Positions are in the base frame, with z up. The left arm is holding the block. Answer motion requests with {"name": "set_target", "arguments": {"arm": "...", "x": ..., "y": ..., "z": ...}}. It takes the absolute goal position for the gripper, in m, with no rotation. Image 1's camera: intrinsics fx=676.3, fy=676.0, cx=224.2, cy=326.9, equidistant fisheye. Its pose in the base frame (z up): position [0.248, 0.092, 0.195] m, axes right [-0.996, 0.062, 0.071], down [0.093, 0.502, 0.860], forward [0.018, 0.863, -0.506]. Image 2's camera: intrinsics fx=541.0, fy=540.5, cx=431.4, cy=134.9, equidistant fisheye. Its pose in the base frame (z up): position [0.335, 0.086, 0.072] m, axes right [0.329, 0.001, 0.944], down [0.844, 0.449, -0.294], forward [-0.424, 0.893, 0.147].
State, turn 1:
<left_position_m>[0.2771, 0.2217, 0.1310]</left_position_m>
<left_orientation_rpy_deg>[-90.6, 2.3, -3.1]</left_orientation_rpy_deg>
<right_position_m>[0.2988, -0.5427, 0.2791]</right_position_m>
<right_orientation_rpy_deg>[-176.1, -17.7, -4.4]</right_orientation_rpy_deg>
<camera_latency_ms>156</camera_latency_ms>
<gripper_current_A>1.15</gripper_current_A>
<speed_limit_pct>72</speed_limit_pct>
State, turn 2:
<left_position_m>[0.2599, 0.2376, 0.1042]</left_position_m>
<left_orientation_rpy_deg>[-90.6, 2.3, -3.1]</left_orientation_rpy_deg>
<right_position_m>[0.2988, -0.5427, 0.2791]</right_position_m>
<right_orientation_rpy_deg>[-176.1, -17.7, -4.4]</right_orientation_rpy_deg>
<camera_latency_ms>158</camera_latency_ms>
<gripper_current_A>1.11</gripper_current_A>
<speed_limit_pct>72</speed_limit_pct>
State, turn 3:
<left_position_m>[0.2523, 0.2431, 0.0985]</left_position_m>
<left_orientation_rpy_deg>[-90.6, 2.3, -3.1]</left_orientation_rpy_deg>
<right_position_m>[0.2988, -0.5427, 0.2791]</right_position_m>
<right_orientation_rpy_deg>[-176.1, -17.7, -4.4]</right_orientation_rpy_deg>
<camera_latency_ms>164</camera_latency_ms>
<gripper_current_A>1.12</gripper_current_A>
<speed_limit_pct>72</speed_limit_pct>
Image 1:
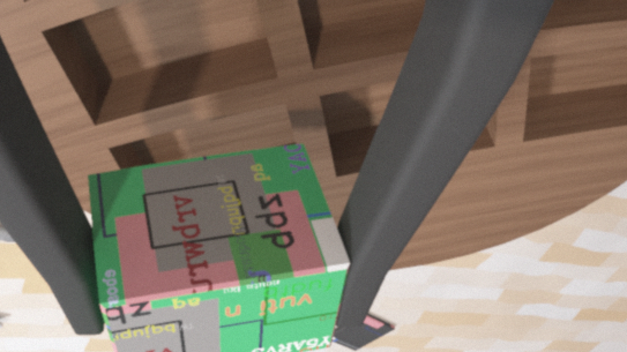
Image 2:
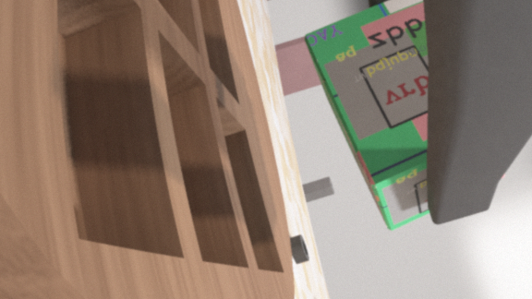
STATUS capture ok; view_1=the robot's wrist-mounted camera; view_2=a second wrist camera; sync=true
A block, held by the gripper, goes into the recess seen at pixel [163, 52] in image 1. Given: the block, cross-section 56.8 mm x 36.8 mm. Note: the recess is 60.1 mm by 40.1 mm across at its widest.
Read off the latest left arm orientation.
[-90.6, 2.3, -3.1]
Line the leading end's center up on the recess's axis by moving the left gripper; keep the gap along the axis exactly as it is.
{"name": "set_target", "arguments": {"arm": "left", "x": 0.2587, "y": 0.2187, "z": 0.0985}}
